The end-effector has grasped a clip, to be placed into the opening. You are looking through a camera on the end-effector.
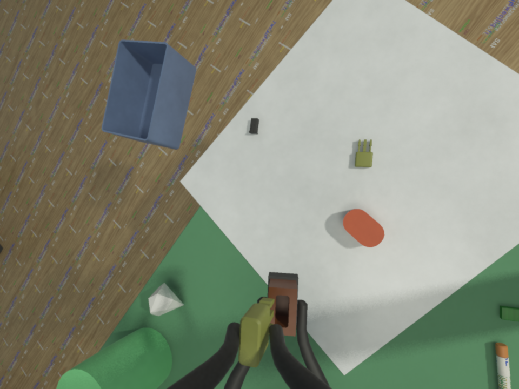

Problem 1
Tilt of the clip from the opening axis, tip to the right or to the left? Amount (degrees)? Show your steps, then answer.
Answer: Tip at (268, 311)
30 mm back along its center line: (253, 336)
If it were straight, that would be at (264, 338)
The difference has a component of 11.2 px to the left
At about 2.11 px/mm, that's 11.2 / 2.11 = 5.3 mm
Its tail end leans asin(5.3 / 30) = 10° that way, so its tip points to the right
So: 10° right
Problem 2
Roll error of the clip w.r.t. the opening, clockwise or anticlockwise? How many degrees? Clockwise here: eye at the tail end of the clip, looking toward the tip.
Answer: 0°
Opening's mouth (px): (282, 311)
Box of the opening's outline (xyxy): [274, 294, 289, 328]
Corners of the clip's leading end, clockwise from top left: (262, 297), (274, 298), (273, 326), (261, 324)
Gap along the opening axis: 6.2 mm
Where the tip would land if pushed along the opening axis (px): (268, 307)
